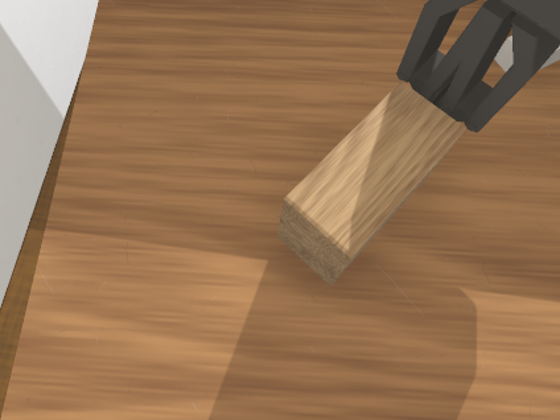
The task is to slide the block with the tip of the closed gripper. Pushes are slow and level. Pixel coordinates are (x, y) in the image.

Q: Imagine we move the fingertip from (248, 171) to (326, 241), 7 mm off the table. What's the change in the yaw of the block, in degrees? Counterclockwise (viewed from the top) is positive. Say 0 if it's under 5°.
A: 49
